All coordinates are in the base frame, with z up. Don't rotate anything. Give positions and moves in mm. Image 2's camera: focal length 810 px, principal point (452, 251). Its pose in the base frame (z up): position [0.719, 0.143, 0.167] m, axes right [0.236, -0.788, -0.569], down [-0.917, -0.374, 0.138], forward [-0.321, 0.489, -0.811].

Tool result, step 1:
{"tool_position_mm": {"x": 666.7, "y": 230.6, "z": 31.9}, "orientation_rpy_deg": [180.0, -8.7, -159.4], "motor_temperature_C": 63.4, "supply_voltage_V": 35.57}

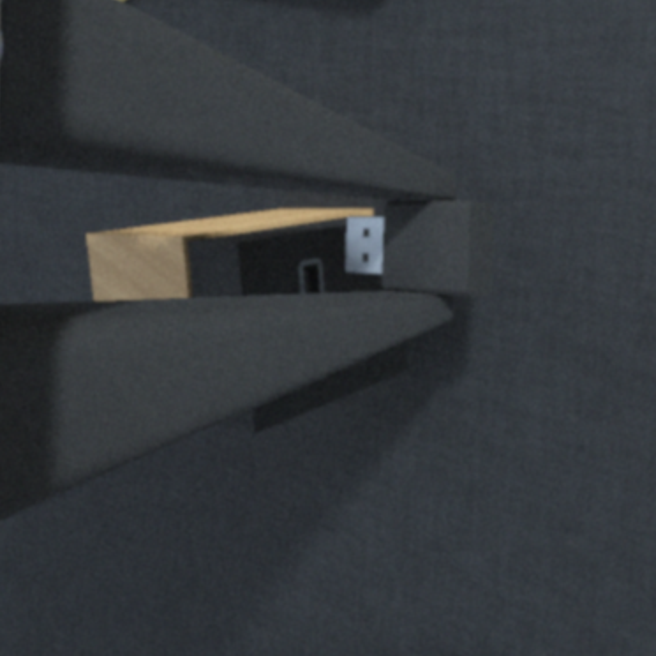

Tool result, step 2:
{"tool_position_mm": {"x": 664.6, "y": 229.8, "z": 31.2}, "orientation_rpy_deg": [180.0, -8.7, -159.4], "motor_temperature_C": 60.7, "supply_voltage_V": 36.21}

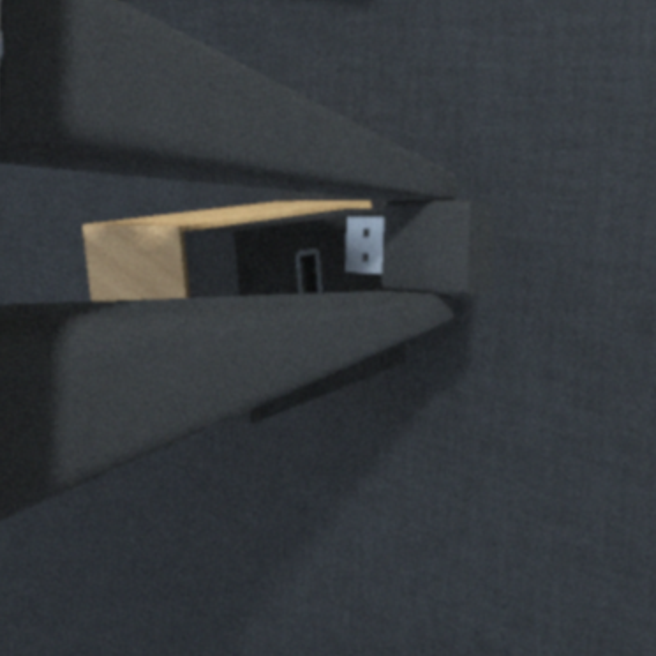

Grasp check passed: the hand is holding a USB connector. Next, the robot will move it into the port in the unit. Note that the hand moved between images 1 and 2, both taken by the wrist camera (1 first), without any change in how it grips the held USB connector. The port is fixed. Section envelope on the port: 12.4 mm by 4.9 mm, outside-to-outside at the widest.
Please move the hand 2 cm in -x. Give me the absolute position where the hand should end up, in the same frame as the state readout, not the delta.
{"x": 644.6, "y": 229.8, "z": 31.2}
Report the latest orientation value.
[180.0, -8.7, -159.4]
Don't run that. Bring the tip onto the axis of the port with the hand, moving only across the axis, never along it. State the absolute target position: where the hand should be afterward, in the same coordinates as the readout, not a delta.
{"x": 657.1, "y": 227.0, "z": 36.0}
